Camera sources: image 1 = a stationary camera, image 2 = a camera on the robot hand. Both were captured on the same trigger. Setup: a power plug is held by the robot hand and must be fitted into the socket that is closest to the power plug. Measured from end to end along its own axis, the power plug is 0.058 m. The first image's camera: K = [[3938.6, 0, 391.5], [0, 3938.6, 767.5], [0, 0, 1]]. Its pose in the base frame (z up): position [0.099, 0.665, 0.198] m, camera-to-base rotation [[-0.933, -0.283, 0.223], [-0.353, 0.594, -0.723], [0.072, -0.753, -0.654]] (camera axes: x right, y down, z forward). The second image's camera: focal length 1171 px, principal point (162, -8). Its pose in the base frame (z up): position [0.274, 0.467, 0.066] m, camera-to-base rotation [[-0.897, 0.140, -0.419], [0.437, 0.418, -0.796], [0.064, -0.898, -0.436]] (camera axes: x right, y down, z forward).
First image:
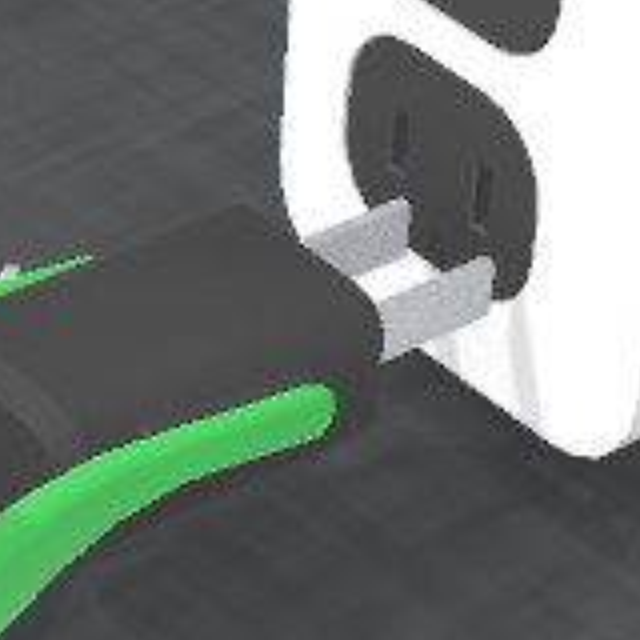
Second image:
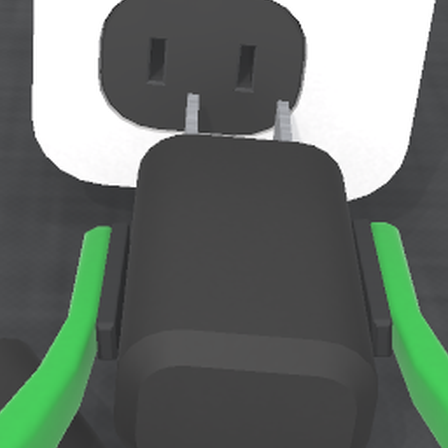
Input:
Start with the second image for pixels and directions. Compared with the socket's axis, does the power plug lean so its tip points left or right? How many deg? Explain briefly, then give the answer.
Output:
Tip at (236, 115)
50 mm back along its center line: (243, 369)
If it were straight, that would be at (240, 369)
The difference has a component of 2.4 px right
At about 9.64 px/mm, that's 2.4 / 9.64 = 0.2 mm
Its back end leans asin(0.2 / 50) = 0° that way
Answer: 0°
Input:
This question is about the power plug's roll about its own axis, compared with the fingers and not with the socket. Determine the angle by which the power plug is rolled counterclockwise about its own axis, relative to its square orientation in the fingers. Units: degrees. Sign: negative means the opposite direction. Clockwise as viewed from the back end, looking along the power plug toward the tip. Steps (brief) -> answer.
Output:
Across its tip, its midline runs from (186, 111) to (285, 119)
Square in the fingers, that would run from (186, 116) to (286, 114)
So it's rolled about 7° clockwise
Answer: -7
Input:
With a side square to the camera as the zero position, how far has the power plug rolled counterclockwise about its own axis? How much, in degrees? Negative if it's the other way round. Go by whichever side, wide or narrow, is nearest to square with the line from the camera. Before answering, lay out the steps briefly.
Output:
Across its tip, its midline runs from (186, 111) to (285, 119)
Square to the camera, that would run from (186, 116) to (286, 114)
So it's rolled about 7° clockwise
Answer: -7
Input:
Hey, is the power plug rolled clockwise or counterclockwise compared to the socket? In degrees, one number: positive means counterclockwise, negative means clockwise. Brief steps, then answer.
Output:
Across its tip, its midline runs from (186, 111) to (285, 119)
Matched to the socket, that would run from (186, 111) to (285, 119)
So it's rolled about 0°
Answer: 0
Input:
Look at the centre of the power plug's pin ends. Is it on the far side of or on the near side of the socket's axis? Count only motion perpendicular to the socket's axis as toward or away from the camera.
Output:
Far side
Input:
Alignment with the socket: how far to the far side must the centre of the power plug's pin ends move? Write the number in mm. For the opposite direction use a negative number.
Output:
-6.5
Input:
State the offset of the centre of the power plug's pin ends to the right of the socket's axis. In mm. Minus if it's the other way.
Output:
5.0
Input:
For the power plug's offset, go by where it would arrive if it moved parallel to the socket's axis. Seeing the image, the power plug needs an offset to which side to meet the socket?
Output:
The left
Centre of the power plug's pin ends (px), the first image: (447, 254)
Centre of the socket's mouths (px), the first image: (437, 170)
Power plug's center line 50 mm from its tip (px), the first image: (49, 424)
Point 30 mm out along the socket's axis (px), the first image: (204, 264)
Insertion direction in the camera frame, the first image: [0.76, -0.39, 0.53]
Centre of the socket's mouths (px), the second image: (201, 65)
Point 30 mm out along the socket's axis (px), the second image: (197, 188)
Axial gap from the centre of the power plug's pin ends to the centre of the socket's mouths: 2.8 mm
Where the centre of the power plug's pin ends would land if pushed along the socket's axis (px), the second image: (235, 105)
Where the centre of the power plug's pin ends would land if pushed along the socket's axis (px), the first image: (468, 246)
